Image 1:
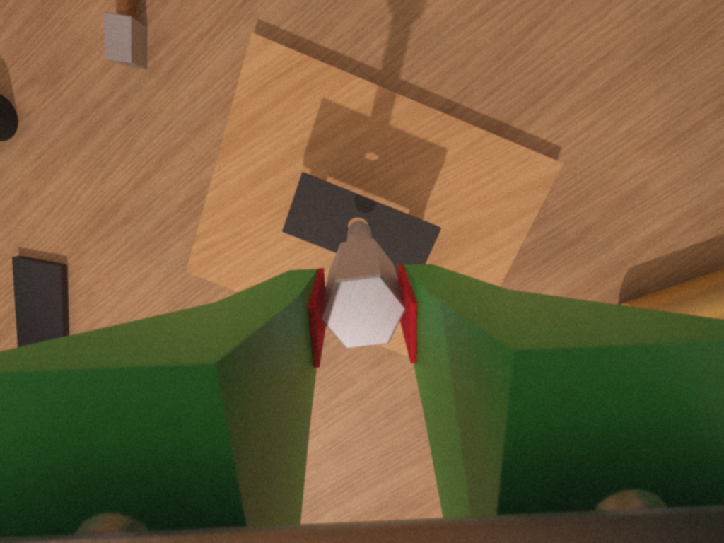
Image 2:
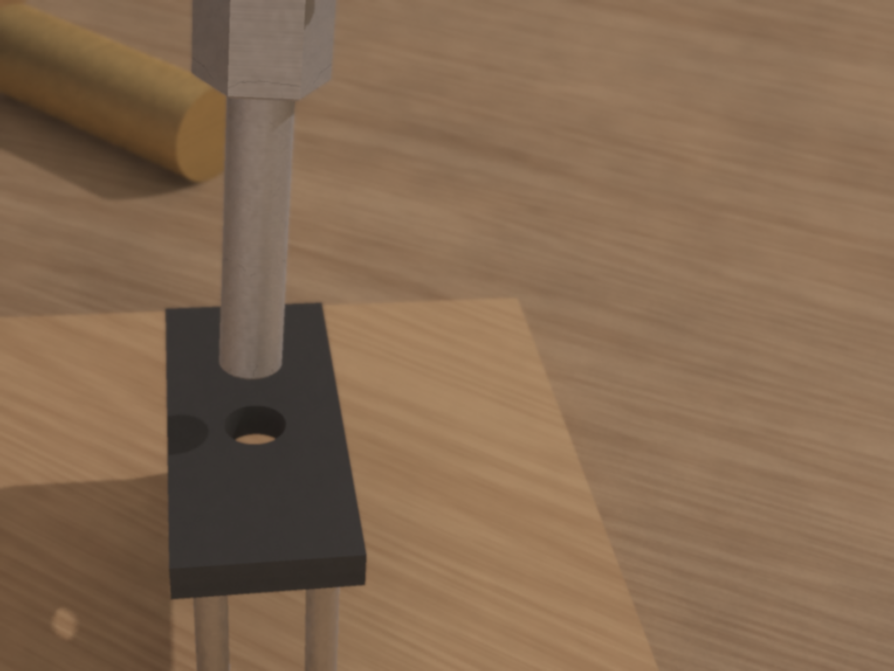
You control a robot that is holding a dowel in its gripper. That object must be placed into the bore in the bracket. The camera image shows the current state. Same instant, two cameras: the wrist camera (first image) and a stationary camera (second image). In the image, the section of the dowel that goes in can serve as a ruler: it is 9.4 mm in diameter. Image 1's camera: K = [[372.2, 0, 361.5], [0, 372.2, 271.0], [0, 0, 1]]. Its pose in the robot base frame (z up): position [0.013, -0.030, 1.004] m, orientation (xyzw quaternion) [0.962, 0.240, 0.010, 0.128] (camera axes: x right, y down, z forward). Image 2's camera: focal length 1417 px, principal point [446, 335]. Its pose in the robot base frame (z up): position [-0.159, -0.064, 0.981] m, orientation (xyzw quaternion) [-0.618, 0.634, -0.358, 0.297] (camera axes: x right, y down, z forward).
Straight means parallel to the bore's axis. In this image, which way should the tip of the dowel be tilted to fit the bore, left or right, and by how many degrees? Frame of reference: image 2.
Right, 3 degrees
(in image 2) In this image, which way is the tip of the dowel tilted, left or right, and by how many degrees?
Left, 3 degrees
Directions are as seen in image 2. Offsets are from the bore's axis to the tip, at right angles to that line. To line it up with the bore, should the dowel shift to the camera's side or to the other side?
the camera's side
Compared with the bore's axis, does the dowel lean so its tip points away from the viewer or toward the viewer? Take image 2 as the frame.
toward
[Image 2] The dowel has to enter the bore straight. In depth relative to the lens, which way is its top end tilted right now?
Away from the lens
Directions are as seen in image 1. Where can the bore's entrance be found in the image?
[357, 228]
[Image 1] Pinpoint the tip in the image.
[359, 232]
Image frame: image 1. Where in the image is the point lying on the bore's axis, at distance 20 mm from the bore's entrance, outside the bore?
[355, 235]
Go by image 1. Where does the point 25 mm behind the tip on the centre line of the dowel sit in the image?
[360, 248]
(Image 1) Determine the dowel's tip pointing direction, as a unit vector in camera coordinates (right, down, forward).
[-0.02, -0.33, 0.95]
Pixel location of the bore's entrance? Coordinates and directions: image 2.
[255, 424]
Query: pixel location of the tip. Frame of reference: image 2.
[250, 365]
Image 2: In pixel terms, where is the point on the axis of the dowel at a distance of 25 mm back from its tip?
[256, 217]
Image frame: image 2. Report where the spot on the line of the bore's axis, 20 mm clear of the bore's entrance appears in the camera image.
[253, 318]
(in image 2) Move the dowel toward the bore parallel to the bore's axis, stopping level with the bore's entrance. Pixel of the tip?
[251, 420]
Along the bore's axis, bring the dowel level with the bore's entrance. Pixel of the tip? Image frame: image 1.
[360, 228]
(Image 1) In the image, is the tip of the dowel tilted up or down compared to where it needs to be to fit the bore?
up
